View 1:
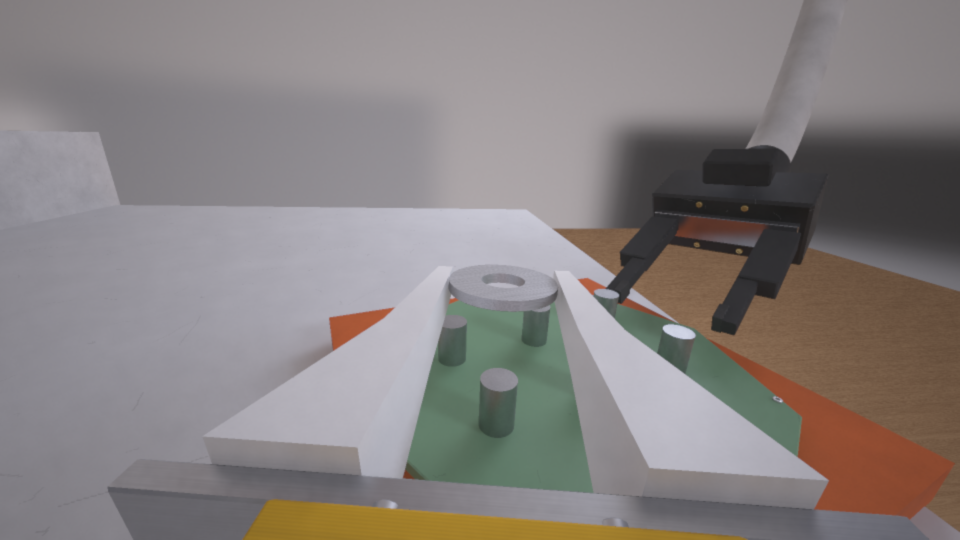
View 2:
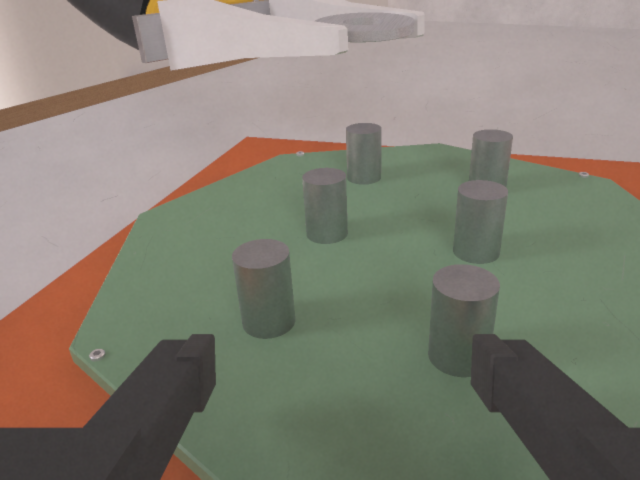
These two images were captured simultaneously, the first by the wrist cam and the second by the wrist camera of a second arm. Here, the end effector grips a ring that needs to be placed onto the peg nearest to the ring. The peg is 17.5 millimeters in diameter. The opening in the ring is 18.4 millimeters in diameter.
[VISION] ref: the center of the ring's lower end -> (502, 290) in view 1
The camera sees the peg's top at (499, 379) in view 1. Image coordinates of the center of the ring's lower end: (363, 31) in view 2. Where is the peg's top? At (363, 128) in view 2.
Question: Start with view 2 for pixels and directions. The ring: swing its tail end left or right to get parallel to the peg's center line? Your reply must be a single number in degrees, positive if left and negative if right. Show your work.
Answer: Lower end at (363, 31)
10 mm back along its center line: (363, 7)
If it were straight, that would be at (363, 7)
The difference has a component of 0.4 px right
At about 2.27 px/mm, that's 0.4 / 2.27 = 0.2 mm
Its tail end leans asin(0.2 / 10) = 1° that way, so its lower end points left
Final answer: 1
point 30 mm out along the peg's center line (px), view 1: (502, 321)
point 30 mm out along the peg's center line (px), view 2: (362, 65)
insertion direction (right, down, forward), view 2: [0.05, 0.87, 0.49]
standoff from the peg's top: 44.9 mm
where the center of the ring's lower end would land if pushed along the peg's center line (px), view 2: (364, 127)
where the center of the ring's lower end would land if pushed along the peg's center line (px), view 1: (497, 379)

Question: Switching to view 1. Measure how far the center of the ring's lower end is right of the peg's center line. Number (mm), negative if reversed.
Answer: -0.9
